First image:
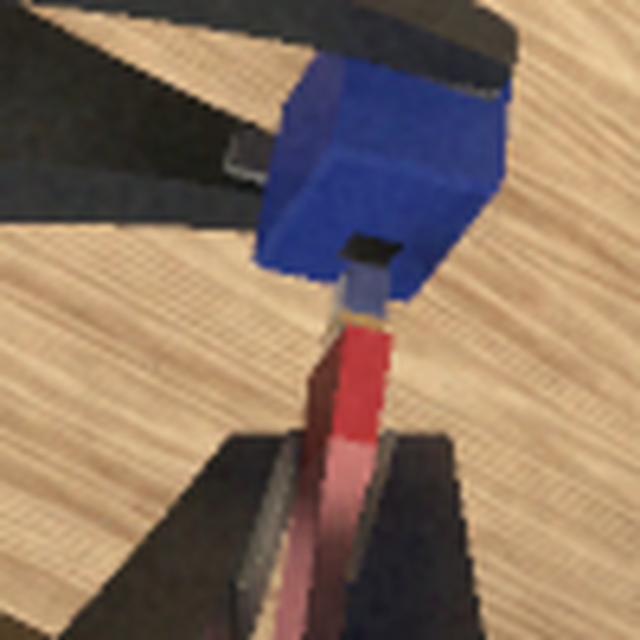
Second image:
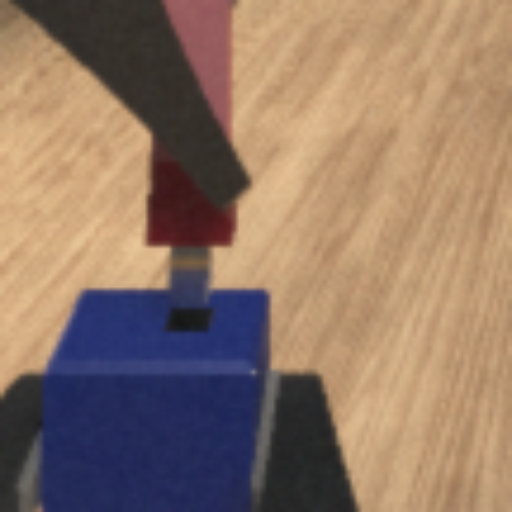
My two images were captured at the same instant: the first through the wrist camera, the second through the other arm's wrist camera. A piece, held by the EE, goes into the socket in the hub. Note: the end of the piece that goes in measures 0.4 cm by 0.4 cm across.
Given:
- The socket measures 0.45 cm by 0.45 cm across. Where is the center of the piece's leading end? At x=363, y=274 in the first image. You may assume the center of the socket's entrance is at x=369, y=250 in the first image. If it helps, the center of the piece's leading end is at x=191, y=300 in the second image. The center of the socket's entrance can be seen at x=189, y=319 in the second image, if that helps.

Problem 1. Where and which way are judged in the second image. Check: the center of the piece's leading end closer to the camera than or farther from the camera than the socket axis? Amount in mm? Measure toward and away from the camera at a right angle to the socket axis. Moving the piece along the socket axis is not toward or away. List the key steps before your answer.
The second image: tip at x=191, y=300, socket at x=189, y=319
The first image: tip at x=363, y=274, socket at x=369, y=250
Let g be the gap along the axis, d the offset away from the second image's camera, and s the offset to the right in the second image
s ≈ 0.1 mm
In the second image it looks 1.7 mm out along the axis: 0.89 g + 0.46 d = 1.7
In the first image it looks -0.3 mm across the axis (right is positive): 0.99 d - 0.14 s = -0.3
Solving: g = 2.1 mm, d = -0.3 mm
Answer: Closer, 0.3 mm
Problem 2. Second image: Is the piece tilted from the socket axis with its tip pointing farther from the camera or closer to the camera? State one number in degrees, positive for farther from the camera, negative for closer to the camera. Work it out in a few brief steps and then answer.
If it were straight, the piece would be seen about 63° from end-on
It's seen about 63° from end-on
Its back end leans 63 - 63 = 0°
Answer: 0
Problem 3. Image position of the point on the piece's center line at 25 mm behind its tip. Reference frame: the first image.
x=314, y=609
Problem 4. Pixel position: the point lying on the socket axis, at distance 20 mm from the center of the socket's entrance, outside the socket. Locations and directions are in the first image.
x=332, y=504
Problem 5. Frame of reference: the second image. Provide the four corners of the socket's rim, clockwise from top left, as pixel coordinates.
x=171, y=308, x=213, y=308, x=207, y=331, x=164, y=331
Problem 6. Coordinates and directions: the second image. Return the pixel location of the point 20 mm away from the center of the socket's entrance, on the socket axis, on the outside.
x=191, y=125
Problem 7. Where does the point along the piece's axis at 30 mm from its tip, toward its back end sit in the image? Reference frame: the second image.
x=193, y=10
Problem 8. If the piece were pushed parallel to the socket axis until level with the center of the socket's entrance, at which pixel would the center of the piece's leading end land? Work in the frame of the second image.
x=190, y=320
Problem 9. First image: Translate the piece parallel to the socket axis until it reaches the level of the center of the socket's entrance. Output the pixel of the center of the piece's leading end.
x=366, y=251
